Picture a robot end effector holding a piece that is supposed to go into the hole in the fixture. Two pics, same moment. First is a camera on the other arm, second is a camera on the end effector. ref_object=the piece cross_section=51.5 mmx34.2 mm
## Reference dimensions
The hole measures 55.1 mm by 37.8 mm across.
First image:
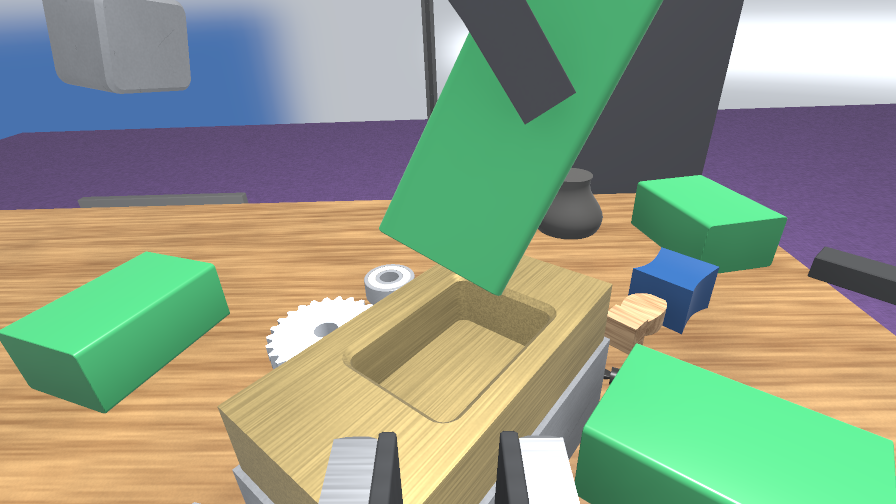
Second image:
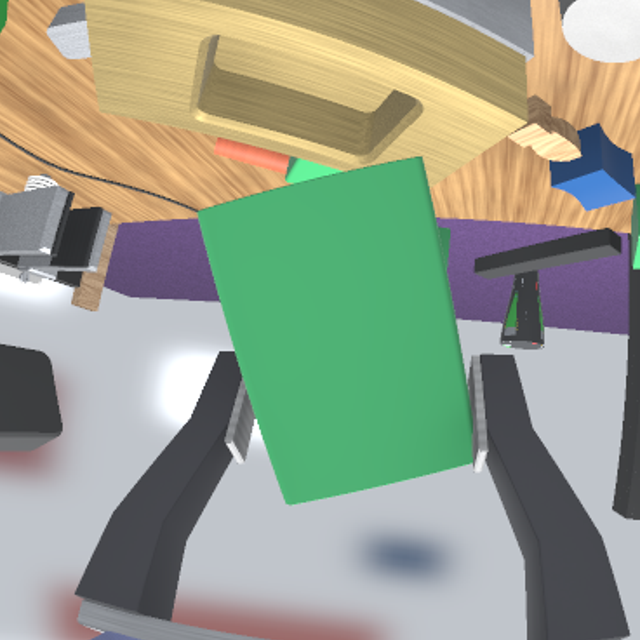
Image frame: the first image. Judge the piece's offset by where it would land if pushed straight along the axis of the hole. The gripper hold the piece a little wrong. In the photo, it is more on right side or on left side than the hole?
Right side

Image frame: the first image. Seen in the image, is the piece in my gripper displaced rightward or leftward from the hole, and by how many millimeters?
Rightward, 1.9 mm

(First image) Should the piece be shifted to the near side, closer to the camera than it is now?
Yes

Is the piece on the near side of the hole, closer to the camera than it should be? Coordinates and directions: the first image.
No

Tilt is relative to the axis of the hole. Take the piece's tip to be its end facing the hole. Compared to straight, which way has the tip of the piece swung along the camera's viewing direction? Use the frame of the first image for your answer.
Toward the camera

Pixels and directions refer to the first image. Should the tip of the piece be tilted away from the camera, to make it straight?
Yes

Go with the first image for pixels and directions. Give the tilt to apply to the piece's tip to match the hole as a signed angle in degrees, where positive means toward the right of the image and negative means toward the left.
+28°

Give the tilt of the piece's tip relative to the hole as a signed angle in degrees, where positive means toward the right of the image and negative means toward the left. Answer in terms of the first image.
-28°
